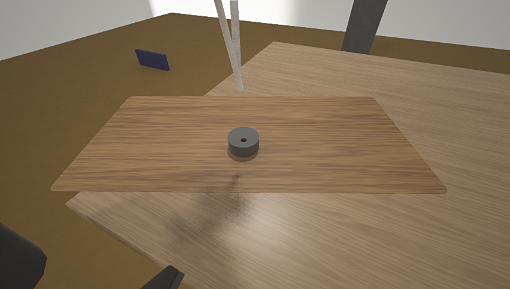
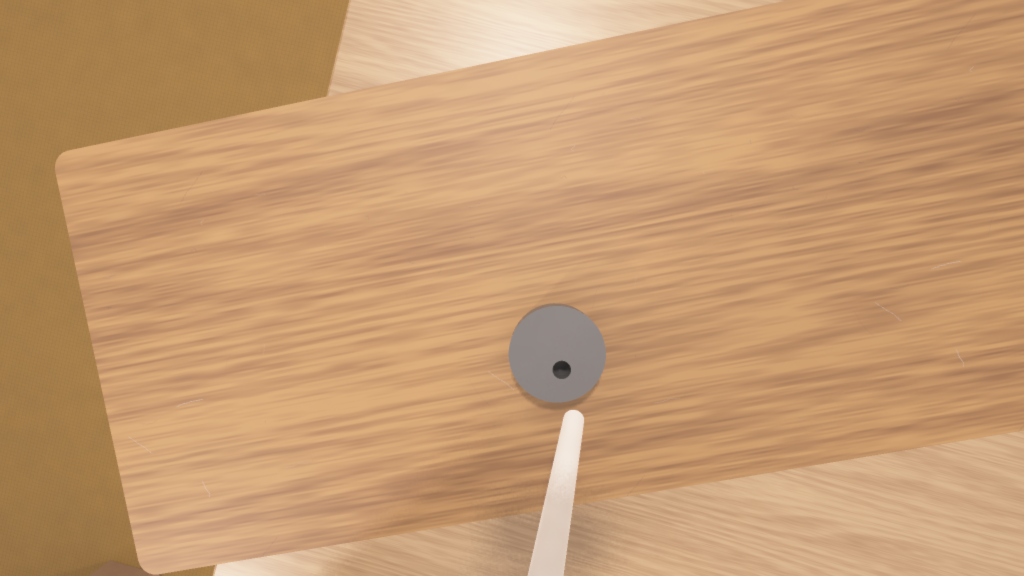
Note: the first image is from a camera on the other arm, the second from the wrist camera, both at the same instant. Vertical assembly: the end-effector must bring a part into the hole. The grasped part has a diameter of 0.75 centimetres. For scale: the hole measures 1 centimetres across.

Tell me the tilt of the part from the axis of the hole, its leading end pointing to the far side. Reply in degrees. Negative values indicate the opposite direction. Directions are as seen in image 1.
5
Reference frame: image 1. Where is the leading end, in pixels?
(241, 89)
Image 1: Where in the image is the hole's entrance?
(243, 140)
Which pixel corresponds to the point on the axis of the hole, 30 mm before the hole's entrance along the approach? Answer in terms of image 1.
(243, 125)
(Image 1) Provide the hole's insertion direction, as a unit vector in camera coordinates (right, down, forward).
[0.01, 0.74, 0.68]
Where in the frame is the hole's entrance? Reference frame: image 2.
(561, 369)
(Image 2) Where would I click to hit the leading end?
(573, 419)
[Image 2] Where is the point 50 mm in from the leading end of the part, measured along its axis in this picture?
(559, 496)
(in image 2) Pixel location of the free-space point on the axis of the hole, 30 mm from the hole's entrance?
(565, 382)
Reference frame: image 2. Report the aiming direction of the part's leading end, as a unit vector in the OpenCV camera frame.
[0.19, -0.17, 0.97]
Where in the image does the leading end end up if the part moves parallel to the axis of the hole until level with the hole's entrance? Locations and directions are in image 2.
(560, 371)
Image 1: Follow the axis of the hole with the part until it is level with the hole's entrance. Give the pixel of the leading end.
(243, 140)
